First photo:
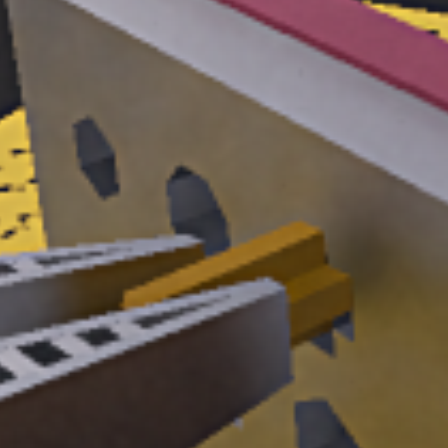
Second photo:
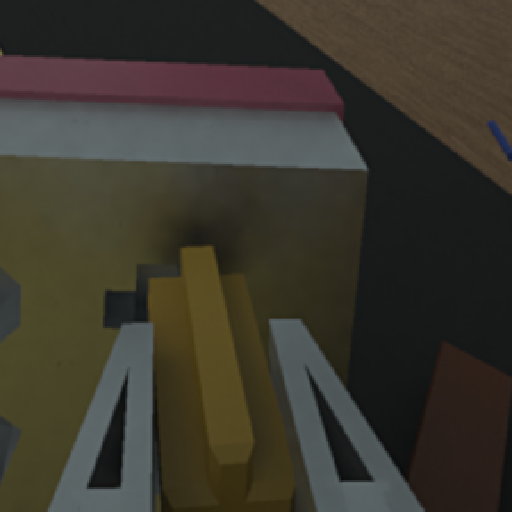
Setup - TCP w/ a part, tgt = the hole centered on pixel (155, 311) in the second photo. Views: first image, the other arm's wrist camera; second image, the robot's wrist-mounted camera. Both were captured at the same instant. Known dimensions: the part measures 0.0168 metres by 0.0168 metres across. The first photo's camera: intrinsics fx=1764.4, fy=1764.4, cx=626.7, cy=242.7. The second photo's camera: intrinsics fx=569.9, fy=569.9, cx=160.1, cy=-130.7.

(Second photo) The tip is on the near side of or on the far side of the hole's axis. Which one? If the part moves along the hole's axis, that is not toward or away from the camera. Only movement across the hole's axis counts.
near side
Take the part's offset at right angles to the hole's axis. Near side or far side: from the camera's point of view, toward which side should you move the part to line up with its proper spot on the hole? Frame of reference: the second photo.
Far side
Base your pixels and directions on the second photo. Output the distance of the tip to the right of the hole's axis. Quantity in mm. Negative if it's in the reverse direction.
7
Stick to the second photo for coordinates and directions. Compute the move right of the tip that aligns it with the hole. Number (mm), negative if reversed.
-7
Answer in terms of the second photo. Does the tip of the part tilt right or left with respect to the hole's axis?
left
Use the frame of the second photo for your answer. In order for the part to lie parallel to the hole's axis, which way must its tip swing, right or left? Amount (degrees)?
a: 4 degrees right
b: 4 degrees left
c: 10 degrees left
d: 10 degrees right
a
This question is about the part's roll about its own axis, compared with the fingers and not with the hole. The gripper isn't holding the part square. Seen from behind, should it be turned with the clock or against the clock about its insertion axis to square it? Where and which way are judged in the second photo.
It should be turned against the clock.
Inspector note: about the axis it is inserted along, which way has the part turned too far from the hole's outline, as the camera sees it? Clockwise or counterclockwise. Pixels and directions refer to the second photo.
counterclockwise
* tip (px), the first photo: (322, 272)
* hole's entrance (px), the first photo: (317, 298)
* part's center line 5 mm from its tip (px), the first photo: (296, 284)
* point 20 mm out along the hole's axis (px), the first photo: (207, 343)
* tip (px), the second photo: (195, 284)
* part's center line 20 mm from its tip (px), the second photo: (213, 401)
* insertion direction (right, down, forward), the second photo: [-0.01, -0.12, 0.99]
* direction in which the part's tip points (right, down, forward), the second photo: [-0.07, -0.12, 0.99]
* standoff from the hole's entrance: 3 mm
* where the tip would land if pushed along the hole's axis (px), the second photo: (193, 270)
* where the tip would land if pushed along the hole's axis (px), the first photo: (338, 266)
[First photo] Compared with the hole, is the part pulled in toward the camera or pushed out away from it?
Pulled in
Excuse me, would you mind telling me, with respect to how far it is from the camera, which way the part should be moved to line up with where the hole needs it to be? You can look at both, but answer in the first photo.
Farther from the camera
